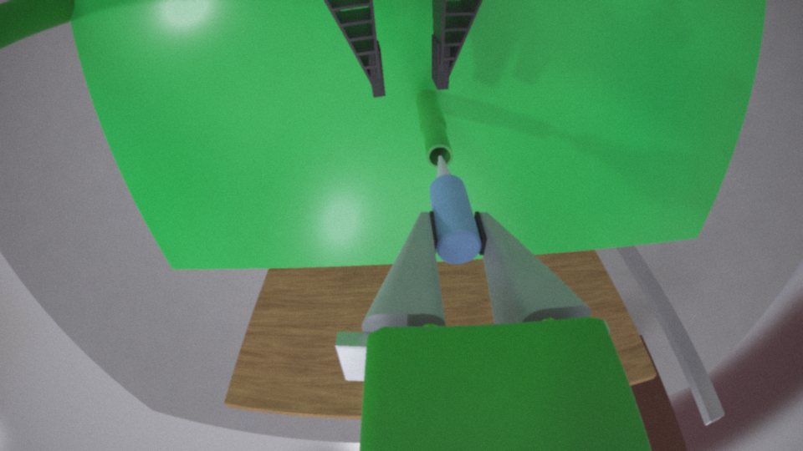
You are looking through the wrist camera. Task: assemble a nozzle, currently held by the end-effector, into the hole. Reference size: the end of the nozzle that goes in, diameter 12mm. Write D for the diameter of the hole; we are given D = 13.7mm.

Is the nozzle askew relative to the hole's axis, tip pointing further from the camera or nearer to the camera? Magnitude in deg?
0.1° further

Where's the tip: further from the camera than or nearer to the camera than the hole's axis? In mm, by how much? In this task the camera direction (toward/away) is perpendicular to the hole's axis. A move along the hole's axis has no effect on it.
1 mm nearer

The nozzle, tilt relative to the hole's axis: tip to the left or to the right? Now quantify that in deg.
0.1° left

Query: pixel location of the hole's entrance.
(439, 156)

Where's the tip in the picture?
(440, 157)

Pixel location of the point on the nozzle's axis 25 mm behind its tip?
(444, 176)

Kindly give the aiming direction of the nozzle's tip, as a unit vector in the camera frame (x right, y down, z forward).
[0.00, -0.62, 0.79]

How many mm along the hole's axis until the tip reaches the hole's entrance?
2 mm

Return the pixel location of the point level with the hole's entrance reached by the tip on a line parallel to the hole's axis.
(439, 155)

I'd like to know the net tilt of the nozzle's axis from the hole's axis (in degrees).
0.1
